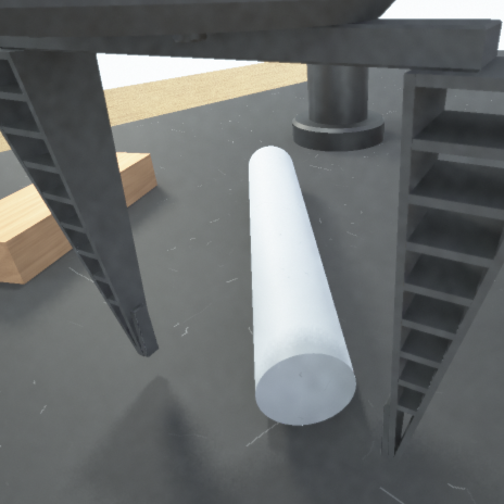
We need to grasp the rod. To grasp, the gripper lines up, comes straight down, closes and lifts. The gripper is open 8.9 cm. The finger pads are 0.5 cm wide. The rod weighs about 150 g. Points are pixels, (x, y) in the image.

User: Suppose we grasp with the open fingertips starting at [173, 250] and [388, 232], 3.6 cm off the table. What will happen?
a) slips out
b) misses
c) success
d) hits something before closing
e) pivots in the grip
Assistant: b
